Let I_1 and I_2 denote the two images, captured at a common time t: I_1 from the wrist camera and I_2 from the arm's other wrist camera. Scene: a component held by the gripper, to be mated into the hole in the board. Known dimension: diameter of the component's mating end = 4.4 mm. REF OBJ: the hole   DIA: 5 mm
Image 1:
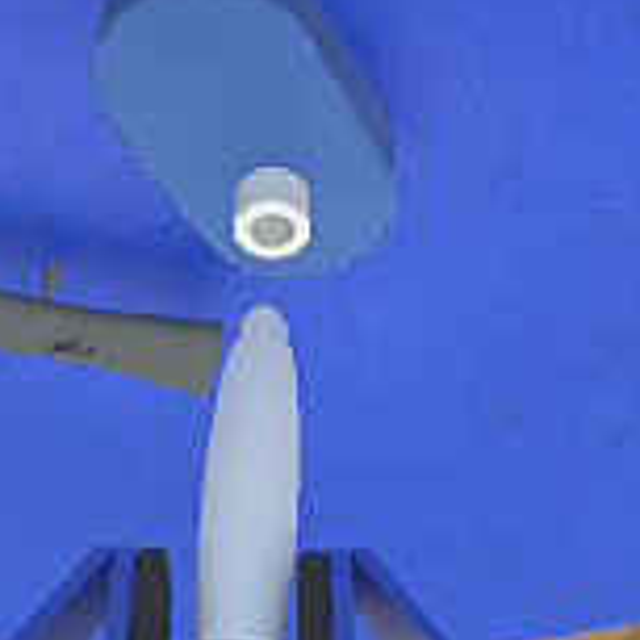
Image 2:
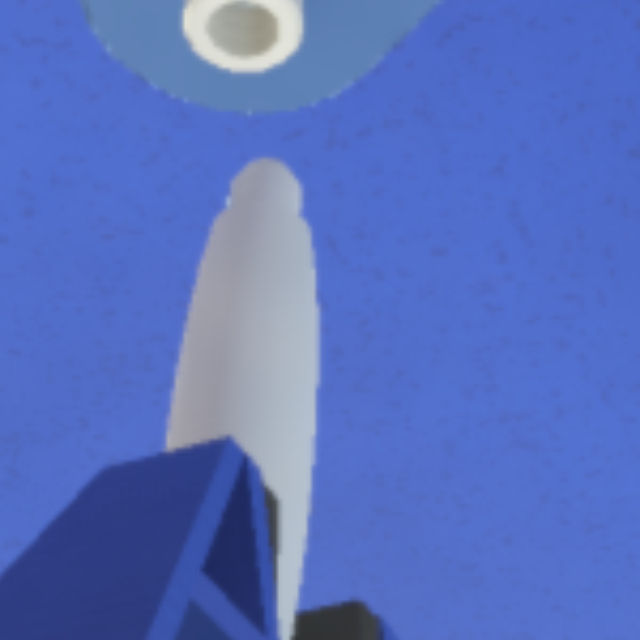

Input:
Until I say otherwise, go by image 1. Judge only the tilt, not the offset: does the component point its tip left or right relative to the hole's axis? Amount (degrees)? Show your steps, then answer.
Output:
Tip at (264, 316)
30 mm back along its center line: (243, 587)
If it were straight, that would be at (258, 582)
The difference has a component of 15.4 px left
At about 12.33 px/mm, that's 15.4 / 12.33 = 1.2 mm
Its tail end leans asin(1.2 / 30) = 2° that way, so its tip points right
Final answer: right, 2°
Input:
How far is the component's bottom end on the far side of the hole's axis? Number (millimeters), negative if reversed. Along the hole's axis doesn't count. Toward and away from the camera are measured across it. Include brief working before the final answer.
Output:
Image 1: tip at (264, 316), hole at (272, 232)
Image 2: tip at (267, 175), hole at (243, 30)
Let g be the gap along the axis, d the offset away from image 1's camera, and s the offset to the right in image 1
s ≈ -0.6 mm
In image 1 it looks 8.2 mm out along the axis: 0.66 g + 0.75 d = 8.2
In image 2 it looks 2.0 mm across the axis (right is positive): -0.89 d + 0.46 s = 2.0
Solving: g = 15.3 mm, d = -2.6 mm
Final answer: -2.6
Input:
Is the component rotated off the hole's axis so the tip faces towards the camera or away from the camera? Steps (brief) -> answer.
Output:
If it were straight, the component would be seen about 45° from end-on
It's seen about 47° from end-on
Its tail end leans 47 - 45 = 2° away from the camera, so its tip points towards the camera
Final answer: towards
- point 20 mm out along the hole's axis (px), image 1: (269, 369)
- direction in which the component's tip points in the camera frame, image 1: [0.04, -0.82, 0.57]
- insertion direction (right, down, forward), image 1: [0.00, -0.81, 0.59]
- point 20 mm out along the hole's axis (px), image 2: (231, 247)
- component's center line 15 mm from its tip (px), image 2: (249, 358)
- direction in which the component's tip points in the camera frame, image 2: [0.04, -0.79, 0.61]
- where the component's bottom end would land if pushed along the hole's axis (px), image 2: (274, 12)
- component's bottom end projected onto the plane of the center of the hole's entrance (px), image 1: (266, 213)
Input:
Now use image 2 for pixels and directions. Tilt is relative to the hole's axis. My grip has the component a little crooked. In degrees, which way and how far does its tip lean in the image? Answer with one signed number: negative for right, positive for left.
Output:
-2°
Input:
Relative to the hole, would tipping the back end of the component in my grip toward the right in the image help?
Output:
Yes
